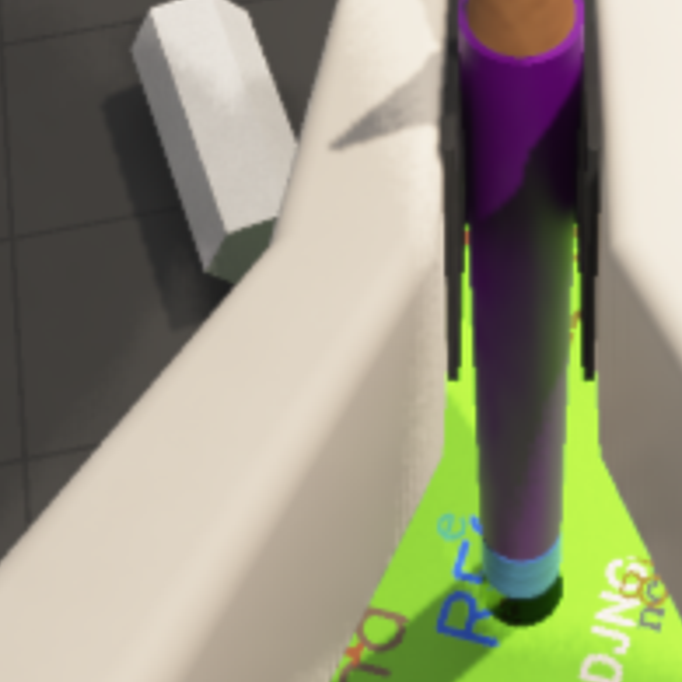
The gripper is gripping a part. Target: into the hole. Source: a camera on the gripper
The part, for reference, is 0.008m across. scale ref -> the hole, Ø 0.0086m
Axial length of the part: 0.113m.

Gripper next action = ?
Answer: Swing the part's rear end 2.3° left, pivoting on its bottom. Shift the part 1.2 mm toward the camera. Then push it straight in.

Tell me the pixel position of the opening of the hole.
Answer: (522, 586)

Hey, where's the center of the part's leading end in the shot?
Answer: (521, 563)

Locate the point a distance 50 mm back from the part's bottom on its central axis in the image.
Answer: (521, 338)

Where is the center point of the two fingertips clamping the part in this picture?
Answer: (521, 99)

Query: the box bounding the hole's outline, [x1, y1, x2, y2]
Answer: [480, 547, 563, 627]

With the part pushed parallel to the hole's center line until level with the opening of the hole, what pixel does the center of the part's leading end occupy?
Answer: (522, 575)

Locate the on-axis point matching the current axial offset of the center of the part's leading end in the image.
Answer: (520, 575)

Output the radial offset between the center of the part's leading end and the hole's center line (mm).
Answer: 1.2 mm
